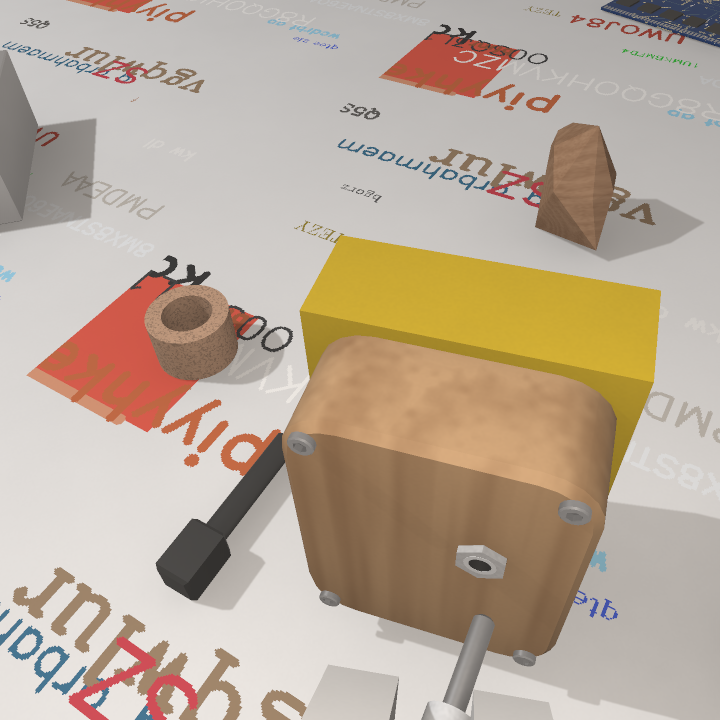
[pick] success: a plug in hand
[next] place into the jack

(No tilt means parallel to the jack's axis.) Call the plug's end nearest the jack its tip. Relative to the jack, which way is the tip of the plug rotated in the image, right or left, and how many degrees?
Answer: Right, 6 degrees
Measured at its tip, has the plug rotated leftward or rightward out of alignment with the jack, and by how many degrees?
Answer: Rightward, 6°
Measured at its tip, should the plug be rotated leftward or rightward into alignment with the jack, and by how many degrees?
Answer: Leftward, 6°
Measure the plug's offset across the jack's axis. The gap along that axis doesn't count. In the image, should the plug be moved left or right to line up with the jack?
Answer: Left
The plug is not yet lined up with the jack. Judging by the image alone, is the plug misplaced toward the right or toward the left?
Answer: Toward the right
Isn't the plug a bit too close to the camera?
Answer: No
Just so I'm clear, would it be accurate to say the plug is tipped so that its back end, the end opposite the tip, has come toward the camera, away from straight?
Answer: Yes
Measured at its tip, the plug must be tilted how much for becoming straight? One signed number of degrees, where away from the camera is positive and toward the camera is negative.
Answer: -3°
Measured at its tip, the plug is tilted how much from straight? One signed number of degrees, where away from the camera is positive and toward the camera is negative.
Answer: +3°
